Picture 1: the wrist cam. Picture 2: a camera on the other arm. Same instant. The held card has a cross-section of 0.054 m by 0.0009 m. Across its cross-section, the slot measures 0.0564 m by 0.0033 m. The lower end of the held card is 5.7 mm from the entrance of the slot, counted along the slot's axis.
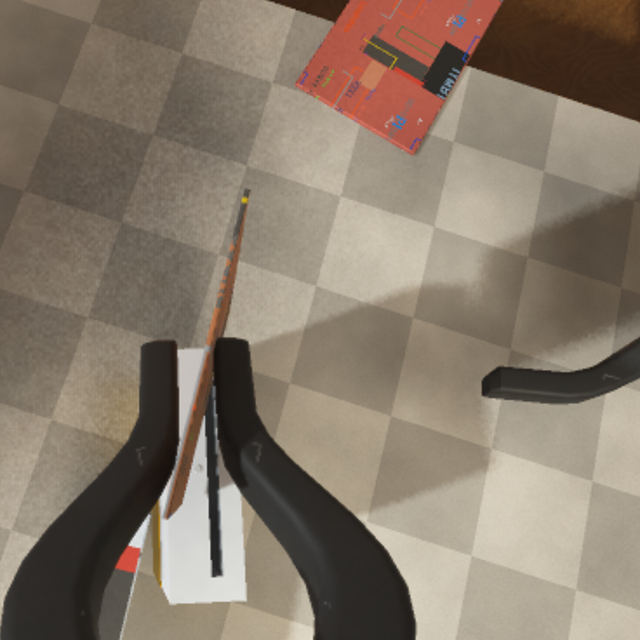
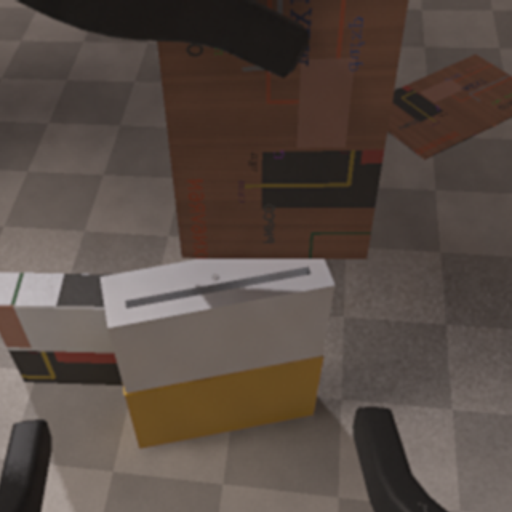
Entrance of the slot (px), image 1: (212, 468)
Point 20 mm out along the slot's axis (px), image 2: (216, 238)
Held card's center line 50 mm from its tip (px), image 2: (275, 91)
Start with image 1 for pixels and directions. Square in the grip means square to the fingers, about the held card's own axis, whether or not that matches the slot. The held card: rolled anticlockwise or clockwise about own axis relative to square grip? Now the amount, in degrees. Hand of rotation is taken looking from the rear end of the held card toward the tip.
Clockwise, 16 degrees
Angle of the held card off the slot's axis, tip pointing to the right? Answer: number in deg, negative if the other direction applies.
7
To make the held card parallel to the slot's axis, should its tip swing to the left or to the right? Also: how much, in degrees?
Left, 7 degrees
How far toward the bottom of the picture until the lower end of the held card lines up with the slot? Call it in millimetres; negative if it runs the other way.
17
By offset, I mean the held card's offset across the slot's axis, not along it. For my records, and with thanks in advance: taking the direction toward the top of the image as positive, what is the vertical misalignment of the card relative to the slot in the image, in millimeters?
+17 mm
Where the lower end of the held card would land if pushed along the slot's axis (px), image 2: (271, 271)
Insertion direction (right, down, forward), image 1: [-0.08, 0.24, 0.97]
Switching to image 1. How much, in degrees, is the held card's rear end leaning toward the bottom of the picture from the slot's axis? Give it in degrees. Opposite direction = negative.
0
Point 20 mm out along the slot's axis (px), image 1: (223, 466)
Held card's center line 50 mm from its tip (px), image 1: (206, 378)
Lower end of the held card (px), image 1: (205, 404)
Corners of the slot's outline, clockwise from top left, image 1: (202, 367), (214, 367), (223, 576), (211, 577)
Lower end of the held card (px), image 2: (272, 258)
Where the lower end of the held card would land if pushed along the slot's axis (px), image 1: (202, 407)
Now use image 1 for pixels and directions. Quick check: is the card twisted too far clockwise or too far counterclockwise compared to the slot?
clockwise
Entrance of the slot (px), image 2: (218, 287)
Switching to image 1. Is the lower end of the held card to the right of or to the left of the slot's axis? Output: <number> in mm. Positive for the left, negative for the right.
3
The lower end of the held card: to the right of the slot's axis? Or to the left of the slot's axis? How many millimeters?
Left, 3 mm
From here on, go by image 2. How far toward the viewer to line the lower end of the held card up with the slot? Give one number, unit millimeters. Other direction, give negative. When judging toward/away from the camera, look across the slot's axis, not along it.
6
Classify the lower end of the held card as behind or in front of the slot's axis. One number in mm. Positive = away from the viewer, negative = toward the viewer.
6
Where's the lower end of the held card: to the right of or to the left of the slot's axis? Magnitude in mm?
Right, 16 mm
